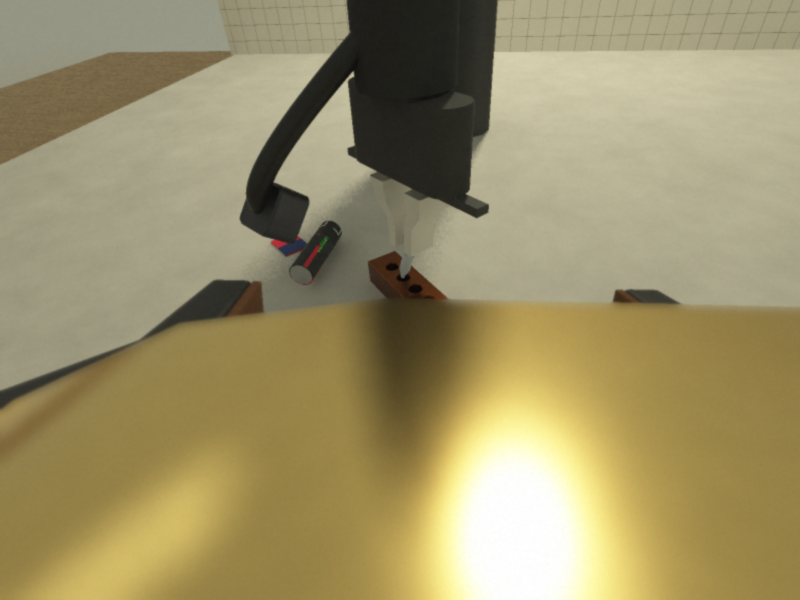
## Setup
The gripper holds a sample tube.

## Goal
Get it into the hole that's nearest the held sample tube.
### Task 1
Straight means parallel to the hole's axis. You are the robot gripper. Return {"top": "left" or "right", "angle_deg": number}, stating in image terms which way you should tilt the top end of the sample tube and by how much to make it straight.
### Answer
{"top": "left", "angle_deg": 17}
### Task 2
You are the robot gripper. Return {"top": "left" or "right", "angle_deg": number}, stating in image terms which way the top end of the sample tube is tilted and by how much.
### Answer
{"top": "right", "angle_deg": 17}
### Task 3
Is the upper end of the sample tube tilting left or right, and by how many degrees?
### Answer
Right, 17 degrees
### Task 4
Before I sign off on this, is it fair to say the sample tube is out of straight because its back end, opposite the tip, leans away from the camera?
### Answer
Yes
